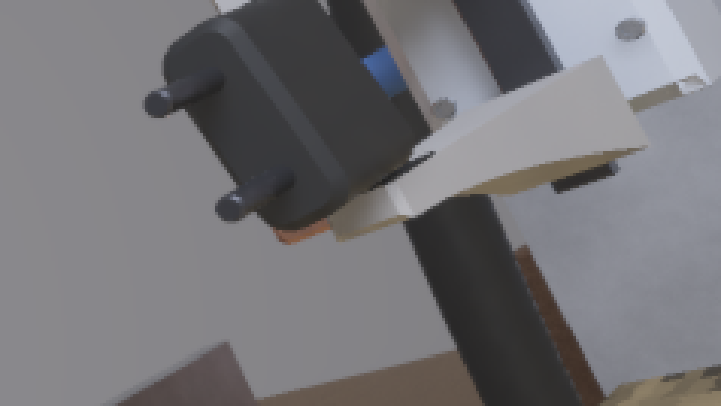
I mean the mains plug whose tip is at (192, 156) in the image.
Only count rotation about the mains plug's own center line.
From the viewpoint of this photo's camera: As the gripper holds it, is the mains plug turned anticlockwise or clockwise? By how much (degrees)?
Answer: anticlockwise, 7°

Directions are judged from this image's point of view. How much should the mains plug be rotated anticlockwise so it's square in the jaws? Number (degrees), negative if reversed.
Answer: -7

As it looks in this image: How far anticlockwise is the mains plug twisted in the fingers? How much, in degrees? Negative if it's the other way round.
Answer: 7

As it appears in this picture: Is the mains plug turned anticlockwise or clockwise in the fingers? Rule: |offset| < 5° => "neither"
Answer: anticlockwise
